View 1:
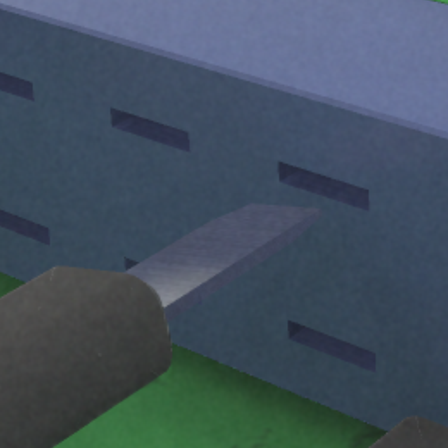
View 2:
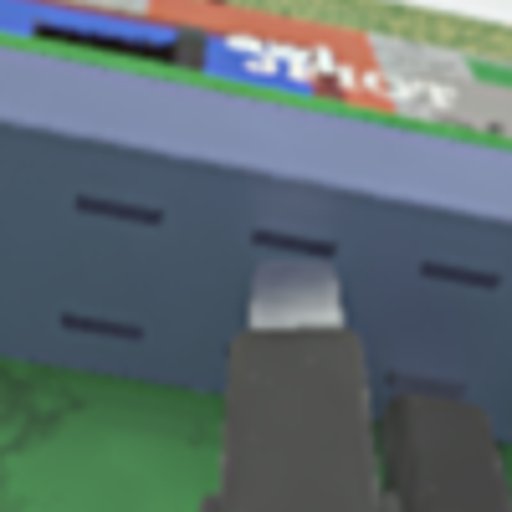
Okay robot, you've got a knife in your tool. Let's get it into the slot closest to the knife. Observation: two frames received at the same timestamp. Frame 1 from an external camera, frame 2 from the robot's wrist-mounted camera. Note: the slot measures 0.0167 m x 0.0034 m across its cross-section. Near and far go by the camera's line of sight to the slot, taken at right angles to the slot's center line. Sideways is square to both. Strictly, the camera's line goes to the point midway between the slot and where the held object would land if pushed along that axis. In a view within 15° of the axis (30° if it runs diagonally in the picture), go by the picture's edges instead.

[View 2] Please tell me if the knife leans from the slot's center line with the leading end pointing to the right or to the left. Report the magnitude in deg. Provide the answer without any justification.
0 deg
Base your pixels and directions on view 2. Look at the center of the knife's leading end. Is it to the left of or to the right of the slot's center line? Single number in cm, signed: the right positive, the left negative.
0.01
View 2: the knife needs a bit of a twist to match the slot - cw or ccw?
cw
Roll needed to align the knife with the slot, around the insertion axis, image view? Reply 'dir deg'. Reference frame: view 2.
cw 13
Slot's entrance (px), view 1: (323, 185)
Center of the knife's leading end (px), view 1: (286, 209)
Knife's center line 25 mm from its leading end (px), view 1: (162, 285)
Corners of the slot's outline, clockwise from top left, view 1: (277, 160), (368, 189), (369, 211), (279, 181)
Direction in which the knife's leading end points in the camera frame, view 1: [0.60, -0.30, 0.74]
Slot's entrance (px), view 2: (293, 244)
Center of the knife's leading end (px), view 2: (294, 263)
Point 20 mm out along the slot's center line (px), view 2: (294, 293)
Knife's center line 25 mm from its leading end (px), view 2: (295, 331)
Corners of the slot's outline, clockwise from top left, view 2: (253, 228), (337, 244), (333, 259), (250, 243)
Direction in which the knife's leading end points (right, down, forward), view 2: [-0.02, -0.53, 0.85]
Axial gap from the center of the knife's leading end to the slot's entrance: 0.84 cm
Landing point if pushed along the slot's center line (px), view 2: (294, 244)
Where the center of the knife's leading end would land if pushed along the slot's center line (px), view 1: (323, 186)
